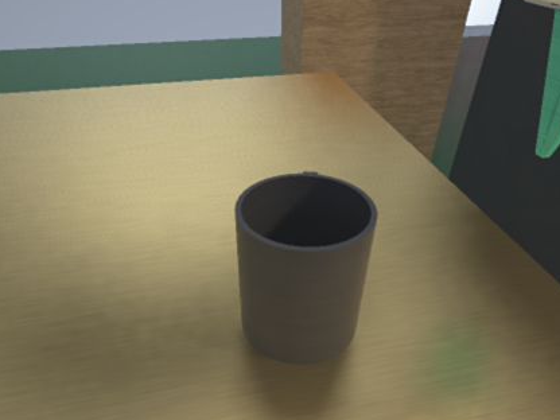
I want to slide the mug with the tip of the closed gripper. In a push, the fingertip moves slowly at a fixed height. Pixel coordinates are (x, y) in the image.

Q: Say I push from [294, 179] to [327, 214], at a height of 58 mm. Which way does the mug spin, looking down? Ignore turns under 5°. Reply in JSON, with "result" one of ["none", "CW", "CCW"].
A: {"result": "CW"}
